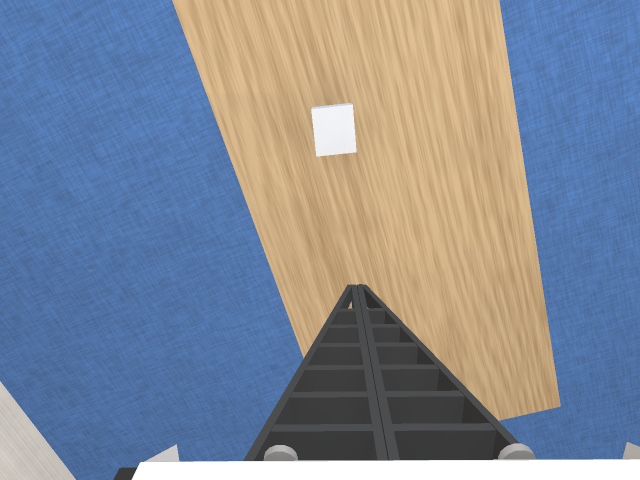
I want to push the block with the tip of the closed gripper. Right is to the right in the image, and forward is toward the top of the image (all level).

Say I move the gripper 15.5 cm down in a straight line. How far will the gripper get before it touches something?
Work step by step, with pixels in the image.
Path of the gripper's tip: (356, 291) to (340, 189)
Height above the table: 20.2 cm to 4.7 cm
Nothing is in the way.
Answer: All the way
